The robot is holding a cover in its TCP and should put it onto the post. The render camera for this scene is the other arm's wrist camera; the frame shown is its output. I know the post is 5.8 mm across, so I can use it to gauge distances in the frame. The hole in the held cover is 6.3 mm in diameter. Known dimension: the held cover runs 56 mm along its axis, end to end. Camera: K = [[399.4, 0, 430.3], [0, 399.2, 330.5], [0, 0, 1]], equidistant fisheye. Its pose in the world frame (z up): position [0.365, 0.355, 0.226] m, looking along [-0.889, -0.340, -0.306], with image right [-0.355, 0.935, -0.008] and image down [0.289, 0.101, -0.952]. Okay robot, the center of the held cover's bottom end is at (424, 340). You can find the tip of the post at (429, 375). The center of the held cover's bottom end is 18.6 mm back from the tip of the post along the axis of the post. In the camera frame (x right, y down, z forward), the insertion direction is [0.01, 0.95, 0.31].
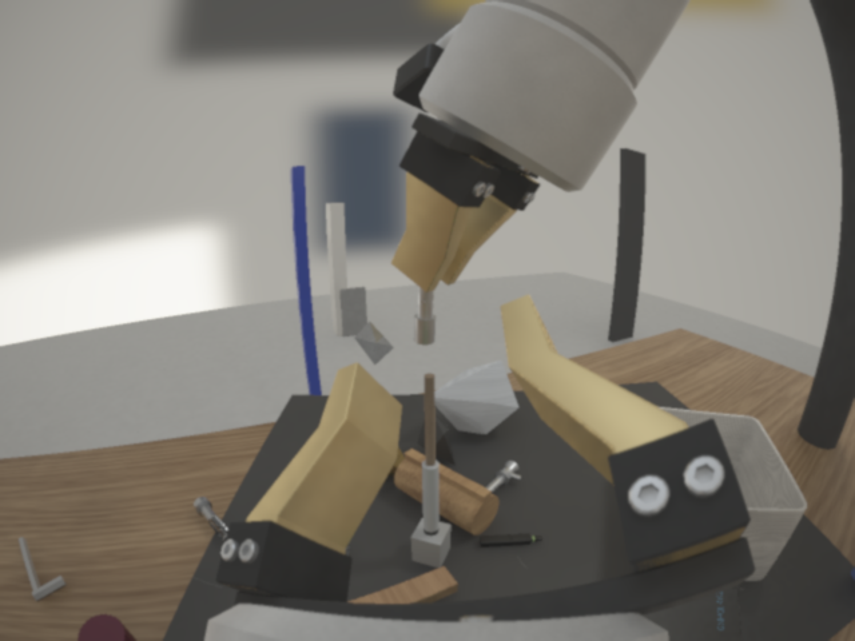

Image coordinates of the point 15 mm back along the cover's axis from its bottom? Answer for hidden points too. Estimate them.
(425, 313)
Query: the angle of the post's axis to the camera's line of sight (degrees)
66°
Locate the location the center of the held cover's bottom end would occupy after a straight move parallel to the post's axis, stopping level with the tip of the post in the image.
(424, 374)
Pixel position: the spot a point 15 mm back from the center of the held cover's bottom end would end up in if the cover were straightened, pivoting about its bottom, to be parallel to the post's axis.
(423, 312)
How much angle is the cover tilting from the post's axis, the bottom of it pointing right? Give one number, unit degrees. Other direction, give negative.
-3
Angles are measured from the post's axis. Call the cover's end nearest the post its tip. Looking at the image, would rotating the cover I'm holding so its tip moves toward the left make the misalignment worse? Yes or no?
Yes
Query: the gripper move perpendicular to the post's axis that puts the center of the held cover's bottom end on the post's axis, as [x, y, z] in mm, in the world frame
[0.7, 2.9, 0.0]
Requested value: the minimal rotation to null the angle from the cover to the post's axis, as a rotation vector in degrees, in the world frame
[4, -3, 0]
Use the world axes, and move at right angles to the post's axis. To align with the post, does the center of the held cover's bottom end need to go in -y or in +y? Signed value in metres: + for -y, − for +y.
-0.003
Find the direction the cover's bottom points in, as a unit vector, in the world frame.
[-0.05, -0.07, -1.00]
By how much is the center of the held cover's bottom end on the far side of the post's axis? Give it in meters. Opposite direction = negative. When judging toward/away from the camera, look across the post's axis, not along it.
0.002
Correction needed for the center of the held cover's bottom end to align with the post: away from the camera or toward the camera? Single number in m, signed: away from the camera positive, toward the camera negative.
-0.002
